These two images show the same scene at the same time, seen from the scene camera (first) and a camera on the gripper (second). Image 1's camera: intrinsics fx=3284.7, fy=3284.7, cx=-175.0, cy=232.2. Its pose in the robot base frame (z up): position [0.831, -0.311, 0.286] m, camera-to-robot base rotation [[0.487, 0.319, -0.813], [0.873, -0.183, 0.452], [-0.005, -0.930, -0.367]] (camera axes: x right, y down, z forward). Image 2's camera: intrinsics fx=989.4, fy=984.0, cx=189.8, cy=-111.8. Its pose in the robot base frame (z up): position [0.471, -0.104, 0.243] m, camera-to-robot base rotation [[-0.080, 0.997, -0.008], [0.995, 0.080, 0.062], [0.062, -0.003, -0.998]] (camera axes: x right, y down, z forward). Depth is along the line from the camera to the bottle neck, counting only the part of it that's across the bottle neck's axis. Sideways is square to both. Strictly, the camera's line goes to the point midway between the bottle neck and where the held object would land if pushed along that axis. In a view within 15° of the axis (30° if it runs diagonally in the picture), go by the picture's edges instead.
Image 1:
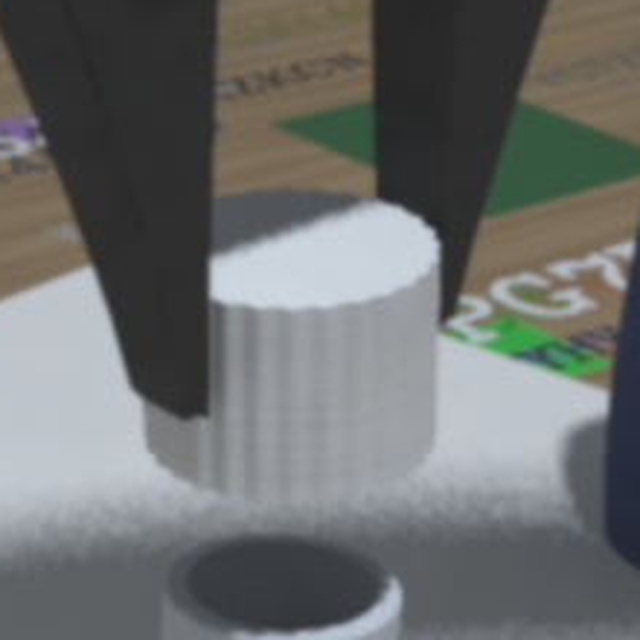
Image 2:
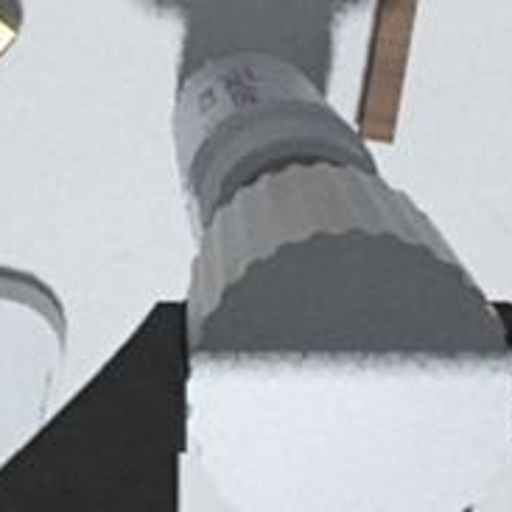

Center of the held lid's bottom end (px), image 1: [288, 434]
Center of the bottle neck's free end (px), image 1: [282, 584]
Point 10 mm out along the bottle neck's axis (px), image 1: [286, 516]
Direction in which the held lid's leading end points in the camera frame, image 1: [0.05, 0.91, 0.40]
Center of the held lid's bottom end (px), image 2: [320, 295]
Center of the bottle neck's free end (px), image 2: [301, 232]
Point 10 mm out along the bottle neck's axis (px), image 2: [312, 255]
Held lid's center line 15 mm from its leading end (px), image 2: [336, 345]
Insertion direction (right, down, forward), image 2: [-0.06, 0.00, 1.00]
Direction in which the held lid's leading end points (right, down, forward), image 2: [0.00, 0.00, 1.00]
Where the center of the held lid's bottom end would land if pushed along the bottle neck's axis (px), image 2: [293, 239]
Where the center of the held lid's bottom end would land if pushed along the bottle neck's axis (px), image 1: [280, 590]
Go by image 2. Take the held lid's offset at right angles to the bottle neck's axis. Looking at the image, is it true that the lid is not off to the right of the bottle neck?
Yes
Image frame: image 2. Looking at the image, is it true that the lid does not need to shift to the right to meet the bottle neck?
No
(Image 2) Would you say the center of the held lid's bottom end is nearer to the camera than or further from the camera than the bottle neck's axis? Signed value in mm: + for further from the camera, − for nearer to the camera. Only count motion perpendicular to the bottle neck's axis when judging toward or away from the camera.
0
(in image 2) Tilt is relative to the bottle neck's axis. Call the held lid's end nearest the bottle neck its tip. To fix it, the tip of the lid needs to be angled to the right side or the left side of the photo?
It needs to be angled to the left side.
